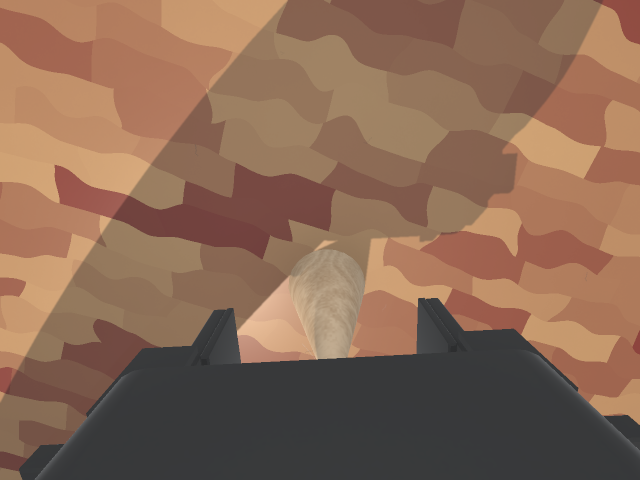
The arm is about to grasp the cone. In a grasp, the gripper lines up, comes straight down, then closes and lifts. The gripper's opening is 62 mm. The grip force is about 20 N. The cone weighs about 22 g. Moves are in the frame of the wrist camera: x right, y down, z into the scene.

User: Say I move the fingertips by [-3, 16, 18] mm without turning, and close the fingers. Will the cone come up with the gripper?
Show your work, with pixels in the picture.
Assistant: Open fingertips: [240, 364] and [394, 356]
Their height above the table: 49 mm
Way in: clear.
The fingers overlap it by 19 mm from their tips.
Width at the pads: 16 mm
Once gripped, the pads press on it about 15° from head-on.
Weight: about 22 g
Center of mass: [328, 303], 3 mm horizontally from the middle of where it's gripped
The pads can hold that.
Answer: Yes
